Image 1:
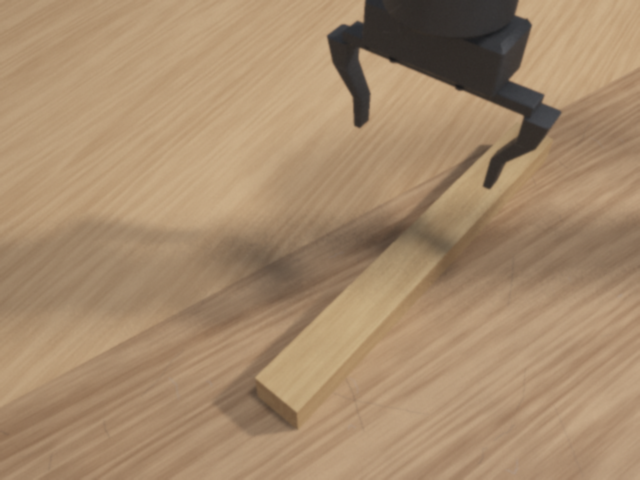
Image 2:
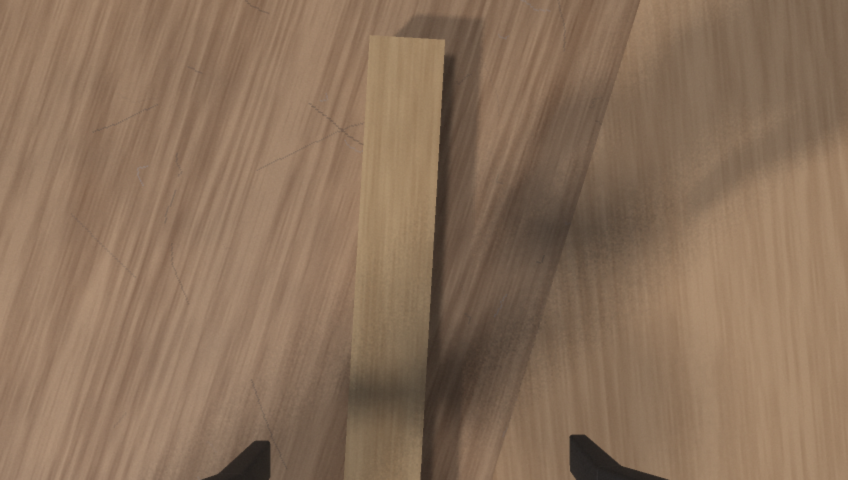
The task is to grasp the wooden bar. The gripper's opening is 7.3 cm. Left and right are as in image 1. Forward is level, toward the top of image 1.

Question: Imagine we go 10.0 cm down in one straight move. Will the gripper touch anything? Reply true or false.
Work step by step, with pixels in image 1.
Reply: Path of the gripper's tip: [422, 151] to [402, 268]
Height above the table: 8.5 cm to -1.5 cm
After 8.5 cm, a finger hits the table at [353, 231].
Answer: true
